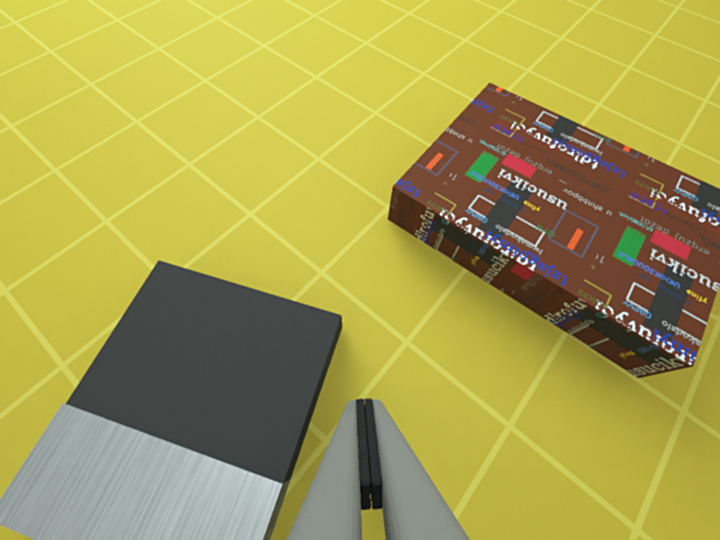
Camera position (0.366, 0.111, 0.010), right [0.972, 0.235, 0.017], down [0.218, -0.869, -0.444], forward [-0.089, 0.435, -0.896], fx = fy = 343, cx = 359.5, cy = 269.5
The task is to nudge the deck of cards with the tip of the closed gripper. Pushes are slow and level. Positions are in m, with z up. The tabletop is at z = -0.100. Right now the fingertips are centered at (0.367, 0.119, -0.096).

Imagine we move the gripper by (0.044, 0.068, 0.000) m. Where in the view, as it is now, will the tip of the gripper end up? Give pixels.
(524, 241)

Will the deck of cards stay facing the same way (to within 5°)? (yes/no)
yes

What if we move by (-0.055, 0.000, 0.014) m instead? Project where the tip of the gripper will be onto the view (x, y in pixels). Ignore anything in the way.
(163, 351)
